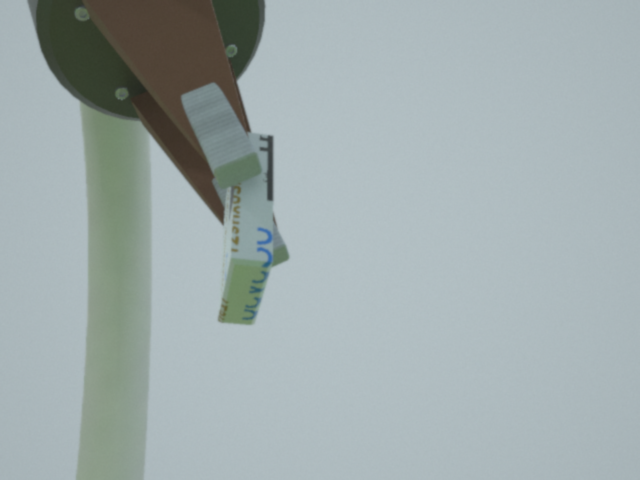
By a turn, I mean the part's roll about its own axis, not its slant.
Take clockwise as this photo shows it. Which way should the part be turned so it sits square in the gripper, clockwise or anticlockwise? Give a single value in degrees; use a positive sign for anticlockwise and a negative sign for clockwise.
21
